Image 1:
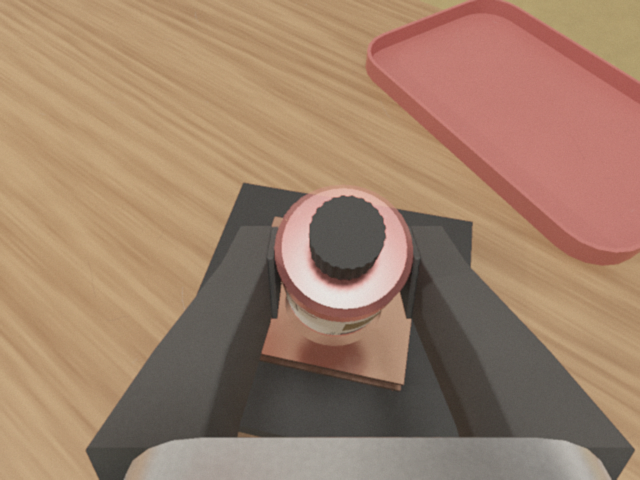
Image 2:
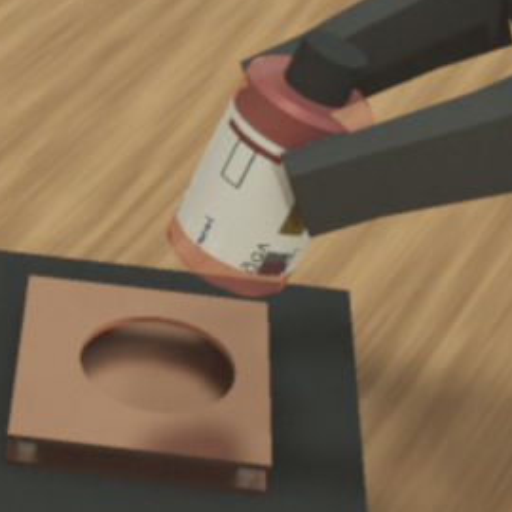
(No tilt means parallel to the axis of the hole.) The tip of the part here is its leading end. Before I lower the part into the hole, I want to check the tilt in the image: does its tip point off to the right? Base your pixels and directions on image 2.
No
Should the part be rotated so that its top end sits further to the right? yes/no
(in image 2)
no
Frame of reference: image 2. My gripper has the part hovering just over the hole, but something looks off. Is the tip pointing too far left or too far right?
Too far left.
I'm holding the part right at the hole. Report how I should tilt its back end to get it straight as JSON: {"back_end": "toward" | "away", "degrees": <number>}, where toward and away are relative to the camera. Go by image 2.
{"back_end": "toward", "degrees": 6}
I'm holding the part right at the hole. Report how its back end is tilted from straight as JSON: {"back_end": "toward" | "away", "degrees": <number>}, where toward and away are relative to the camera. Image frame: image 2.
{"back_end": "away", "degrees": 6}
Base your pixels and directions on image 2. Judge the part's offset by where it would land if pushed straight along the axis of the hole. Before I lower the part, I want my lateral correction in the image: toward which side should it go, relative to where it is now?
The left.
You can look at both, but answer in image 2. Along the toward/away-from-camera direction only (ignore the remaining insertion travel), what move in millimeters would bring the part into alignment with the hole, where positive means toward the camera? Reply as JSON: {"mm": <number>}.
{"mm": 3.5}
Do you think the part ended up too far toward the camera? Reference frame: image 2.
No
